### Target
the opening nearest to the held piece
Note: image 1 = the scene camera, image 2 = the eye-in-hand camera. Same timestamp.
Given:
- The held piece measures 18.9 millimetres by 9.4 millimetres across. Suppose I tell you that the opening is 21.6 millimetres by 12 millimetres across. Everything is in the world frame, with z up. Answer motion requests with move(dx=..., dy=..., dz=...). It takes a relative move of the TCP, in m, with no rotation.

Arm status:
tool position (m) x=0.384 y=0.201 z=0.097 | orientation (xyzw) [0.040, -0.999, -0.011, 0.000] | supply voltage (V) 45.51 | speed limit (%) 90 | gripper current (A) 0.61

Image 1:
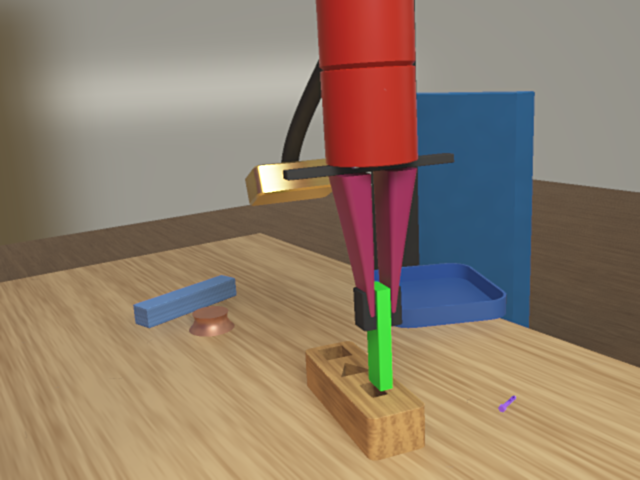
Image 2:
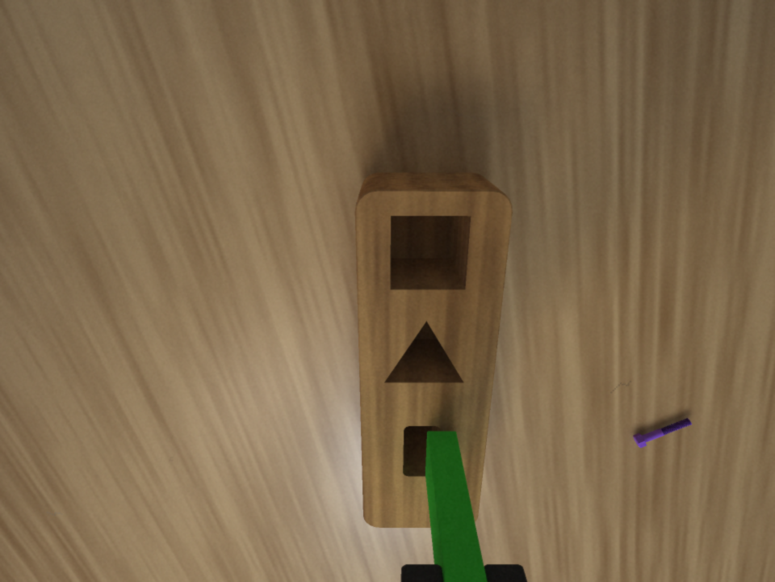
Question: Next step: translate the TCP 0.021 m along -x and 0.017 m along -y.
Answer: move(dx=-0.021, dy=-0.017, dz=0.000)

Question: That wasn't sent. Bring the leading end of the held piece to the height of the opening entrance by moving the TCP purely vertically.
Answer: move(dx=0.000, dy=0.000, dz=-0.002)
